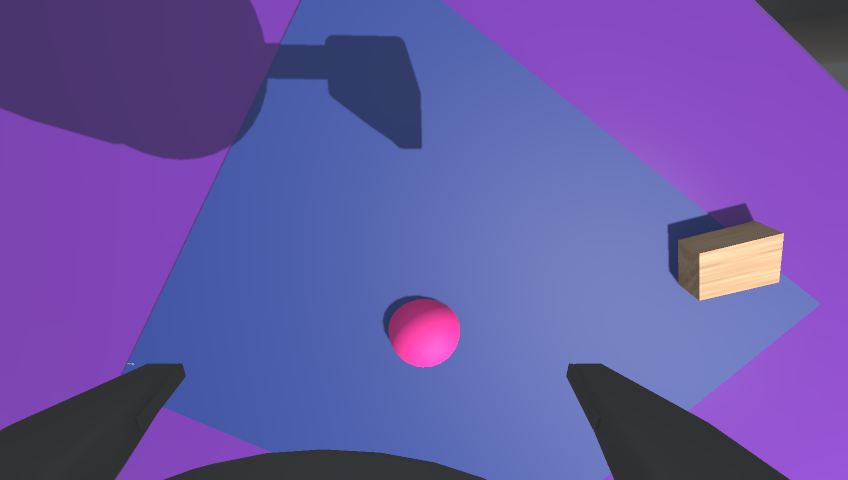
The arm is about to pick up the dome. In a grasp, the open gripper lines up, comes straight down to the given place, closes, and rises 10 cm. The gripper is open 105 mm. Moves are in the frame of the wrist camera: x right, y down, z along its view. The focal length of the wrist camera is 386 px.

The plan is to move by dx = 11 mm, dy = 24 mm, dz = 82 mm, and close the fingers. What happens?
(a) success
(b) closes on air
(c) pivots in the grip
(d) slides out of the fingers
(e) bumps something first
b

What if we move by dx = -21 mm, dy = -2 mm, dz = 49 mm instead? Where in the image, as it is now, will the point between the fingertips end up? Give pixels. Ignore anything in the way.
(341, 322)

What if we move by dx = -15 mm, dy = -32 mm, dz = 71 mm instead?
(363, 248)

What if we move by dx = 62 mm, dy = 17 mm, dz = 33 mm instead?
(559, 384)

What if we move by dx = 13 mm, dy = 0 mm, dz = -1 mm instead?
(423, 370)
